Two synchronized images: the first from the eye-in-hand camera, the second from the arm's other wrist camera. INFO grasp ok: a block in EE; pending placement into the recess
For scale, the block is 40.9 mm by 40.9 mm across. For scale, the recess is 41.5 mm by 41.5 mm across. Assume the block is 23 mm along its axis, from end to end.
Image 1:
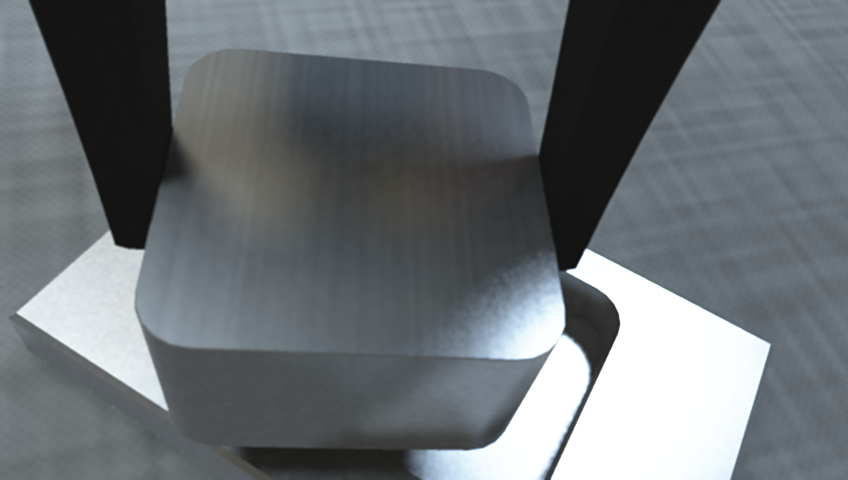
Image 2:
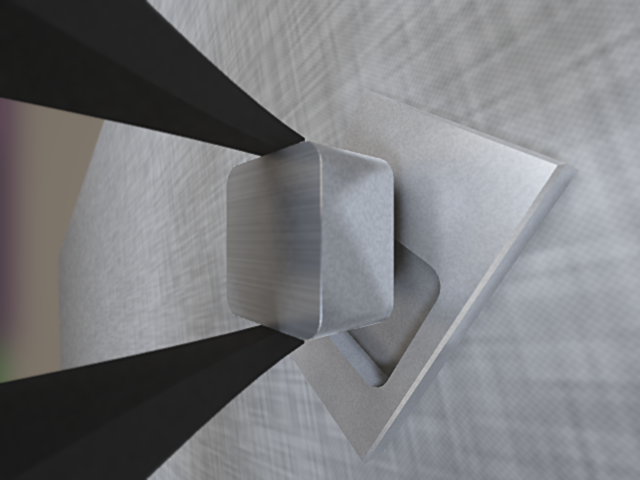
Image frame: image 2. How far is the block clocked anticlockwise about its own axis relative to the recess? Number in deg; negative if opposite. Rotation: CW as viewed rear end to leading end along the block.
32
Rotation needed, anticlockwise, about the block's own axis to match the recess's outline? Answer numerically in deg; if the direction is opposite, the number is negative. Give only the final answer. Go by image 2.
-32
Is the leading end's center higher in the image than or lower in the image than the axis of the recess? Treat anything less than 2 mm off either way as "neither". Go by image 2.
higher
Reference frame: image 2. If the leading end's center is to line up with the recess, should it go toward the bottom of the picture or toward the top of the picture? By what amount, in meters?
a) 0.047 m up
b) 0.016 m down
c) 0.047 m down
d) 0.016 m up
b
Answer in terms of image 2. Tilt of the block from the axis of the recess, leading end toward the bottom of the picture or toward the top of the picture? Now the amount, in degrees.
0°
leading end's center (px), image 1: (348, 298)
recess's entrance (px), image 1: (454, 337)
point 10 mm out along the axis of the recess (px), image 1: (467, 300)
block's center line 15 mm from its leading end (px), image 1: (355, 229)
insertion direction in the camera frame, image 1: [-0.14, 0.59, 0.80]
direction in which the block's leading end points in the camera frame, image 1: [-0.14, 0.59, 0.80]
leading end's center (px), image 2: (334, 240)
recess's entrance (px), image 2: (360, 293)
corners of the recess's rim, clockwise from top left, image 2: (344, 201), (449, 279), (377, 396), (301, 303)
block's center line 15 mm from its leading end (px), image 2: (291, 240)
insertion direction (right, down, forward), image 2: [0.75, 0.00, 0.66]
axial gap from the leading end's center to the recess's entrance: 0.010 m
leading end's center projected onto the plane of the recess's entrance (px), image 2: (358, 240)
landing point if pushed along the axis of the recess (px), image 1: (344, 336)
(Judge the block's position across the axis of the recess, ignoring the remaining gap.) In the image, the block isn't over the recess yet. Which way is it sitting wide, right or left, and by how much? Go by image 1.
Left, 16 mm
